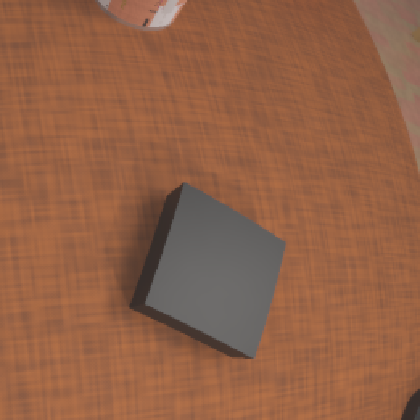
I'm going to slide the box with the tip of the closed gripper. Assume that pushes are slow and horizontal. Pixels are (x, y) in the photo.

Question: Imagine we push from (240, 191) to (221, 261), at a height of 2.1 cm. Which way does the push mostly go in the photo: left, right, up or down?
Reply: down

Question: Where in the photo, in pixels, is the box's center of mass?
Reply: (212, 273)

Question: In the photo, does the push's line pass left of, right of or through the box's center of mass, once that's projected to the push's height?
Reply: Through it

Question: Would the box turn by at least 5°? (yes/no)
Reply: no
